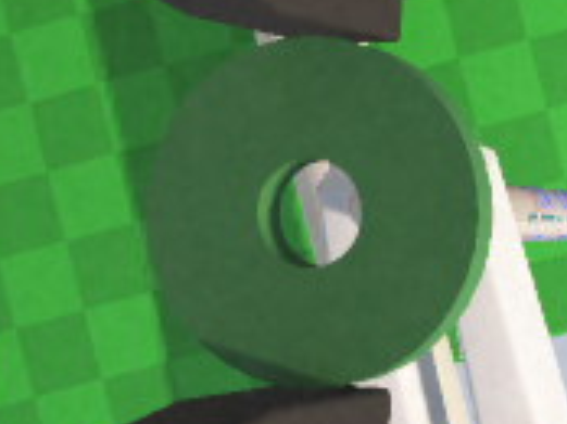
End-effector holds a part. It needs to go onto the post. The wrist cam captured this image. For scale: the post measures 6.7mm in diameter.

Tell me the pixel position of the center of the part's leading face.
(329, 213)
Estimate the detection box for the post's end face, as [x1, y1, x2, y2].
[352, 189, 384, 223]
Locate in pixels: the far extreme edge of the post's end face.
(352, 205)
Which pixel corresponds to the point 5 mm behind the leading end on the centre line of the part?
(310, 212)
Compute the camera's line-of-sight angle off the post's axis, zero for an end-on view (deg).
23°
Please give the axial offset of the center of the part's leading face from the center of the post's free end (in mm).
26 mm
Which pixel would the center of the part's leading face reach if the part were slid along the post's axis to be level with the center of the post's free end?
(412, 216)
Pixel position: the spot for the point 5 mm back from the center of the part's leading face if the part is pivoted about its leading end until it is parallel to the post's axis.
(310, 213)
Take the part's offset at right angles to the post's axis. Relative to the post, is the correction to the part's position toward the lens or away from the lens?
Away from the lens
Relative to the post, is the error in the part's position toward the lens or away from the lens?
Toward the lens
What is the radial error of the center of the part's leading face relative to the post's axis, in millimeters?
6 mm
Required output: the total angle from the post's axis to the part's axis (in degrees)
0°
